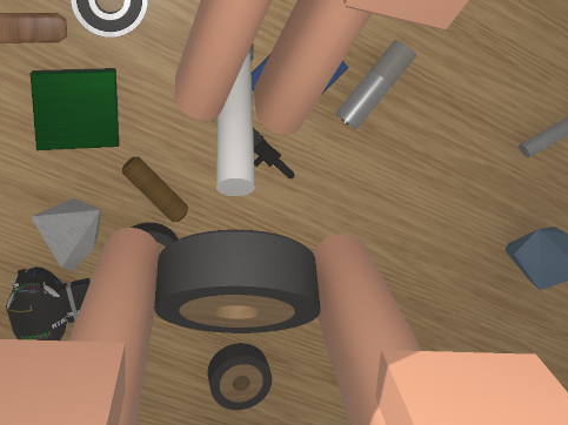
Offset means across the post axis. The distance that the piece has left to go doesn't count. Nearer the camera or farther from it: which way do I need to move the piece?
Nearer the camera.

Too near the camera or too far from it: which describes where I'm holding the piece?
Too far from it.
